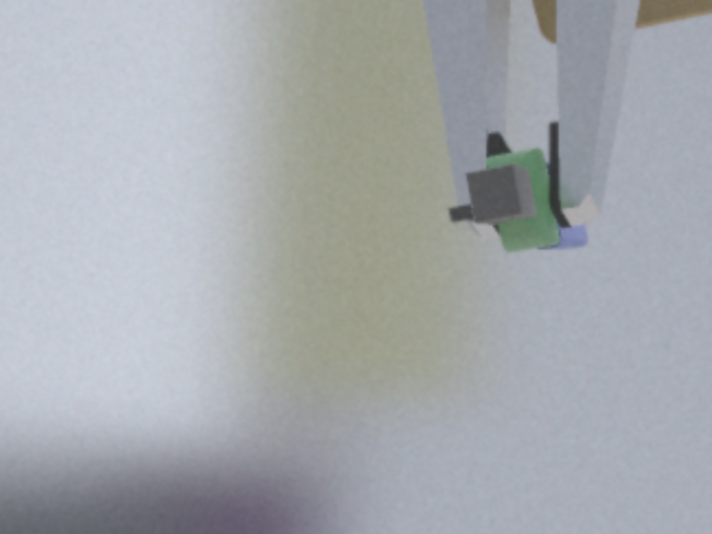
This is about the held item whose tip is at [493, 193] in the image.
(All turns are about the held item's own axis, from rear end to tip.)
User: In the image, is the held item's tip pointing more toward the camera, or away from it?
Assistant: Toward
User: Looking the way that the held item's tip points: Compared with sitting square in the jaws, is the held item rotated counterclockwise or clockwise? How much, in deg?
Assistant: 2° clockwise
